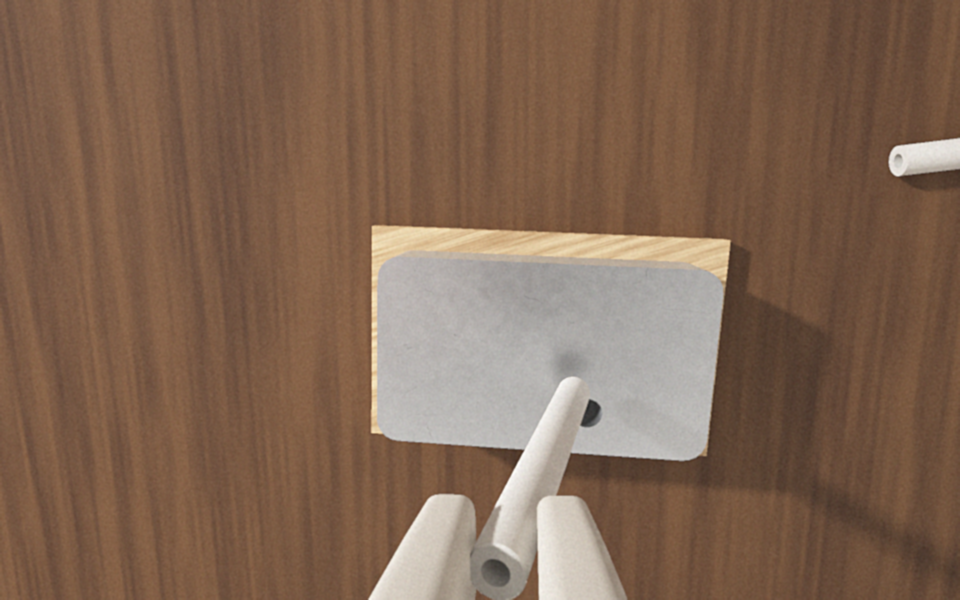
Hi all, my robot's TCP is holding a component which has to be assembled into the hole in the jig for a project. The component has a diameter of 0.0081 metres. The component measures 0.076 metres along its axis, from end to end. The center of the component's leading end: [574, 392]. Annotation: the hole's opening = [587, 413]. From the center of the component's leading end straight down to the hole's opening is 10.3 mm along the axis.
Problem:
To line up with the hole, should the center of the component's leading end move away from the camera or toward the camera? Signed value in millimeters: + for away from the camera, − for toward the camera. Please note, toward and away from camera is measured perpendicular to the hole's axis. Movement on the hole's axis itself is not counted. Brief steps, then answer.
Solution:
Leading end at [574, 392], hole at [587, 413]
Gap along the axis ≈ 10.3 mm
Pushed straight in, it lands at [571, 379]
Its miss has a component of 36.3 px toward the camera
Scale that way ≈ 3.5 px/mm
Offset = 36.3 / 3.5 = 10.4 mm
So: 10.4
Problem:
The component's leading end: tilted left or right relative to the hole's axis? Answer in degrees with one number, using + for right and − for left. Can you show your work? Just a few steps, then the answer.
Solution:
Leading end at [574, 392]
50 mm back along its center line: [535, 482]
If it were straight, that would be at [596, 491]
The difference has a component of 57.6 px left
At about 5.86 px/mm, that's 57.6 / 5.86 = 9.8 mm
Its tail end leans asin(9.8 / 50) = 11° that way, so its leading end points right
So: 11
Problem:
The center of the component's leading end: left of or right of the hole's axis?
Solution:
left
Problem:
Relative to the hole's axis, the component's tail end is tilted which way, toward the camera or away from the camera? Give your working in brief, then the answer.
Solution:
Leading end at [574, 392]
50 mm back along its center line: [535, 482]
If it were straight, that would be at [596, 491]
The difference has a component of 18.0 px toward the camera
At about 5.48 px/mm, that's 18.0 / 5.48 = 3.3 mm
Its tail end leans asin(3.3 / 50) = 4° that way, so its leading end points away from the camera
So: toward
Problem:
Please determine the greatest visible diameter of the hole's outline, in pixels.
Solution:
31 px
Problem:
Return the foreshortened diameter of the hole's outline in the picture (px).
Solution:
28 px
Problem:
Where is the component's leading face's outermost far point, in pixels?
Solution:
[577, 407]
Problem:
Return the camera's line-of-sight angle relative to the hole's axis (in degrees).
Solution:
22°
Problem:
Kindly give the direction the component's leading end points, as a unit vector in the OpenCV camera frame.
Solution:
[0.29, -0.15, 0.94]
